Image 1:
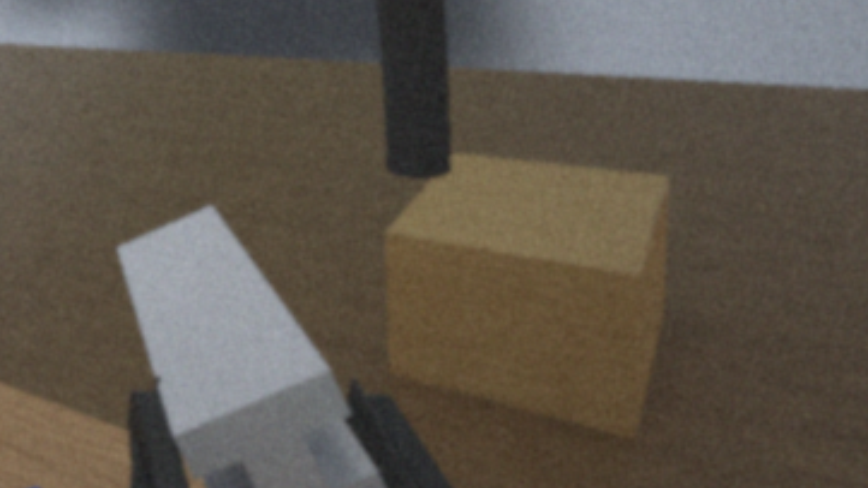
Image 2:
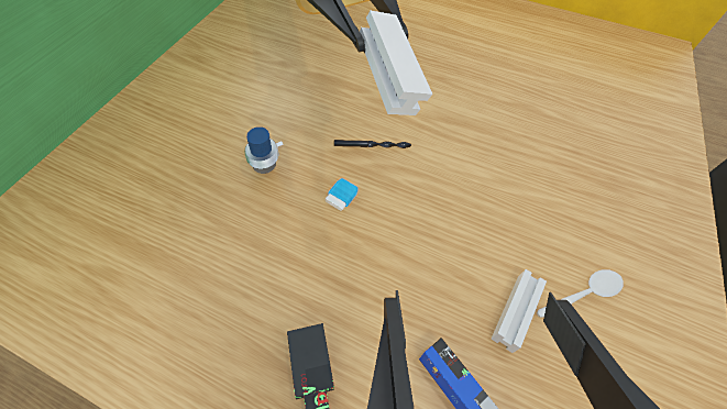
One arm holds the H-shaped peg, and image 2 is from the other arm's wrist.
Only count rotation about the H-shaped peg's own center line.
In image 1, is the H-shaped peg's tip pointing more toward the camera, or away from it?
Away
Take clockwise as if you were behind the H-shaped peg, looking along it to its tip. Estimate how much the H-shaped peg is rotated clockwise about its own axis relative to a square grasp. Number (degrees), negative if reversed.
-26.4
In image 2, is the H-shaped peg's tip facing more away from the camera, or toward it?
Toward
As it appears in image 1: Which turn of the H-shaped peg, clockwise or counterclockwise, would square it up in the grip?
Clockwise
